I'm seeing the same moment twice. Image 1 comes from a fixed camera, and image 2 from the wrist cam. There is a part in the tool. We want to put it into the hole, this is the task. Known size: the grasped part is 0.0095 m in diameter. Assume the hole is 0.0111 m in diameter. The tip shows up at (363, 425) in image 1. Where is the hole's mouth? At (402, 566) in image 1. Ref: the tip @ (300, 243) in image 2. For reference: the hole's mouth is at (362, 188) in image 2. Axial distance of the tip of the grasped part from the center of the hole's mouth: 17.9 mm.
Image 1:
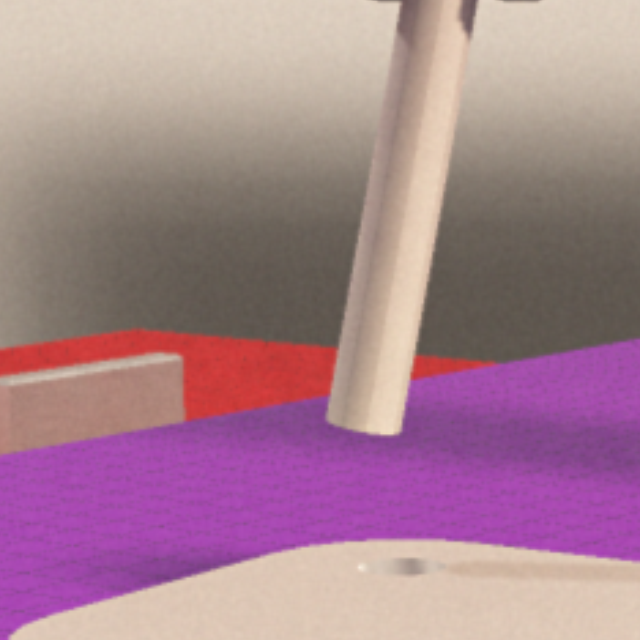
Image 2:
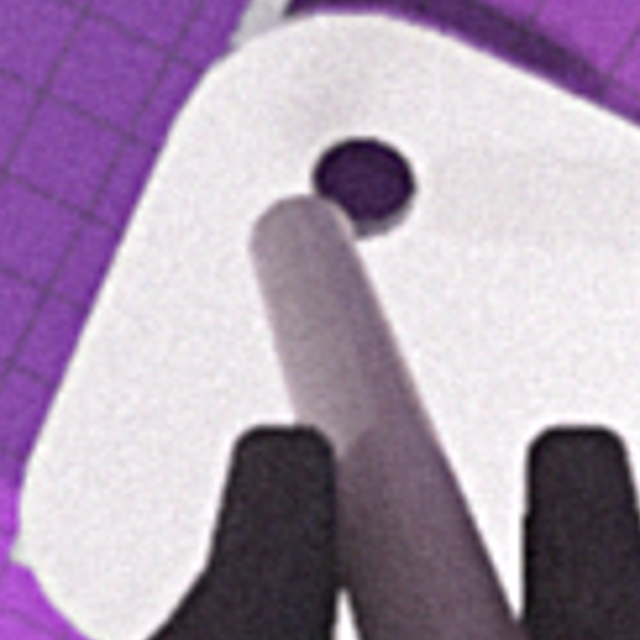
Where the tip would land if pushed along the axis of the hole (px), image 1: (364, 564)
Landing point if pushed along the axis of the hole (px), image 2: (311, 179)
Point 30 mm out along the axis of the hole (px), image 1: (400, 332)
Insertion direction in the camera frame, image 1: [0.00, 1.00, 0.07]
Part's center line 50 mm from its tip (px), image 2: (392, 505)
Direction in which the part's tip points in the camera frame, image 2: [-0.18, -0.46, 0.87]
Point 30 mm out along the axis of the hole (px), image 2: (351, 306)

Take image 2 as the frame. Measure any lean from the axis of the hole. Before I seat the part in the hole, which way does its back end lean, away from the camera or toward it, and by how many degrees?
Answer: Toward the camera, by 2 degrees.

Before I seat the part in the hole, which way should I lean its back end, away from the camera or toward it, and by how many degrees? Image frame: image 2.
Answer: Away from the camera, by 2 degrees.

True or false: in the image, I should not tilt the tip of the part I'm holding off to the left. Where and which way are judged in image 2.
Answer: True
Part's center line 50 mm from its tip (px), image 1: (432, 37)

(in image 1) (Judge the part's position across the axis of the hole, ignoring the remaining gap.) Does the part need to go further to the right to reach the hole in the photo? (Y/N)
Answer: Y
